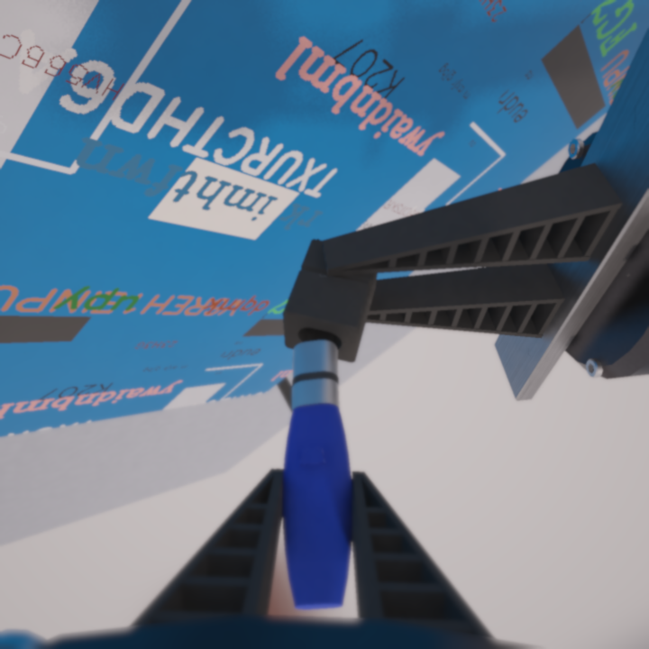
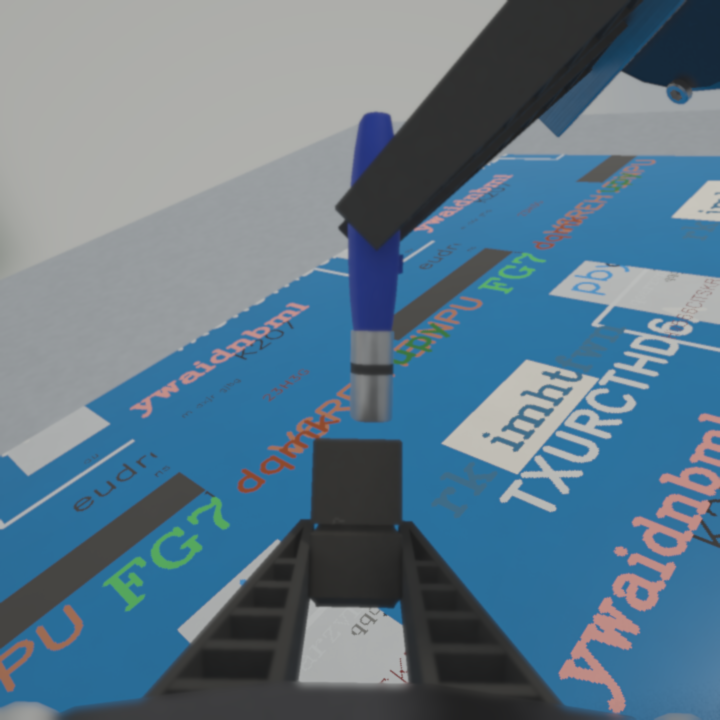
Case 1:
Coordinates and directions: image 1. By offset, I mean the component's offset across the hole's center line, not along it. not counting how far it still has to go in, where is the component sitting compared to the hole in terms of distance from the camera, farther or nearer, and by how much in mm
nearer, 2.1 mm

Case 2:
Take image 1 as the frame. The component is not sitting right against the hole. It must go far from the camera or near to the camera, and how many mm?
Far from the camera, by 2.1 mm.

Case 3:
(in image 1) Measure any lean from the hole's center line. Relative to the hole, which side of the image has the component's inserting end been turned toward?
Left

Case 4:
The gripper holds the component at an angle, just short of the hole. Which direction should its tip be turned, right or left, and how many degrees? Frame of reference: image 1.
Right, 16 degrees

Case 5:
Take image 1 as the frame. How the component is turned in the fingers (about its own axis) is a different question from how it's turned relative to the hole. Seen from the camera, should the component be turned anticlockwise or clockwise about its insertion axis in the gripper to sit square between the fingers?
Clockwise

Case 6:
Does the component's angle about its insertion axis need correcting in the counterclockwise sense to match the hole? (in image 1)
No.

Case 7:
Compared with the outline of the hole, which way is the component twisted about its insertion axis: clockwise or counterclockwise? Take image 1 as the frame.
It's twisted counterclockwise.

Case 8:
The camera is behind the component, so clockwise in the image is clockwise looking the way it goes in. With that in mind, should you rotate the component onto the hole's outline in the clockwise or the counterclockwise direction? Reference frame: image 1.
Rotate it in the clockwise direction.
